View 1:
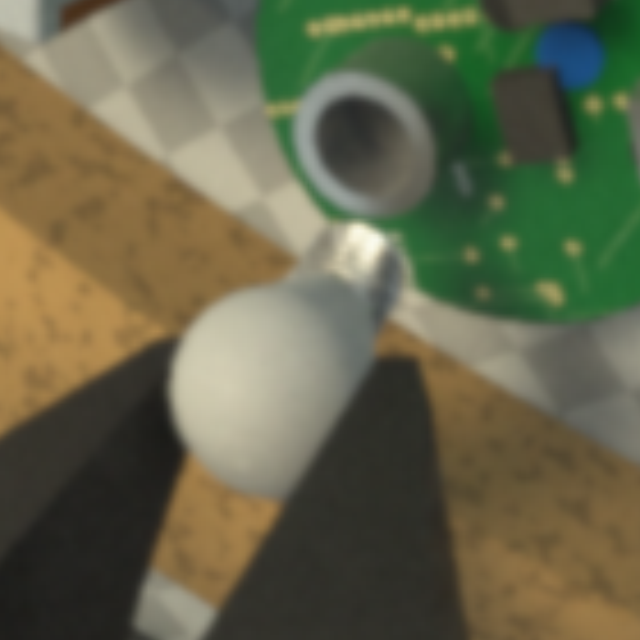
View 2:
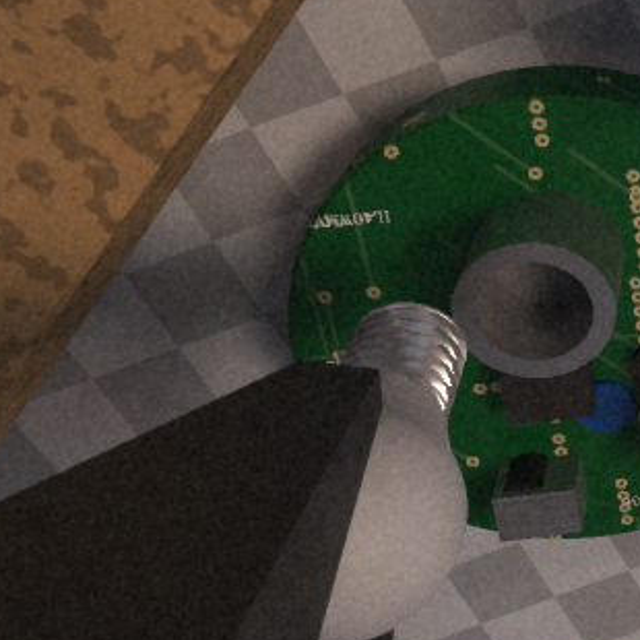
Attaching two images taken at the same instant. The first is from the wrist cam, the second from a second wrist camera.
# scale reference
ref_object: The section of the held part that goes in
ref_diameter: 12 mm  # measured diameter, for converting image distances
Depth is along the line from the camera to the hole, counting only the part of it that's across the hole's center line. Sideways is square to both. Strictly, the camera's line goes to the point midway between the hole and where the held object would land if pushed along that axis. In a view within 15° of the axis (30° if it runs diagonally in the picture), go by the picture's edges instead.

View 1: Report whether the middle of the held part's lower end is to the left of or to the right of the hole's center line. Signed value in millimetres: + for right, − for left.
8.7
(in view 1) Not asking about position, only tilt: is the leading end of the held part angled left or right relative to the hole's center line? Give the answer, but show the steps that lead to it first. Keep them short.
Leading end at (359,265)
30 mm back along its center line: (257,422)
If it were straight, that would be at (236,417)
The difference has a component of 19.5 px right
At about 10.72 px/mm, that's 19.5 / 10.72 = 1.8 mm
Its rear end leans asin(1.8 / 30) = 3° that way, so its leading end points left
So: left
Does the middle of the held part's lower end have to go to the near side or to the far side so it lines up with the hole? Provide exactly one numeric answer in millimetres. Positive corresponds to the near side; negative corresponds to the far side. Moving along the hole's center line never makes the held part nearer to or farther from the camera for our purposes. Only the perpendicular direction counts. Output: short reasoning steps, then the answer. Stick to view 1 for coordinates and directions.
View 1: leading end at (359,265), hole at (363,147)
View 2: leading end at (411,344), hole at (534,312)
Let g be the gap along the axis, d the offset away from view 1's camera, and s the offset to the right in view 1
s ≈ 8.7 mm
In view 1 it looks 9.8 mm out along the axis: 0.58 g + 0.82 d - 0.04 s = 9.8
In view 2 it looks 5.9 mm out along the axis: 0.54 g - 0.47 d + 0.7 s = 5.9
Solving: g = 6.4 mm, d = 7.8 mm
So: 7.8
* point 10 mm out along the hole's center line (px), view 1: (325,184)
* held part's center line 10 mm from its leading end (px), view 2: (386,407)
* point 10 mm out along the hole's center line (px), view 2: (521,362)
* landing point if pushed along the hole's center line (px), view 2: (424,311)
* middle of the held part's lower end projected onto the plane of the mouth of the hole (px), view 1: (381,238)
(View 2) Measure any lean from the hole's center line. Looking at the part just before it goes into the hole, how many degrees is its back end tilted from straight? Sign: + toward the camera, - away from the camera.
-4°
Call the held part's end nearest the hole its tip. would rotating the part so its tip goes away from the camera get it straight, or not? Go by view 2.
yes
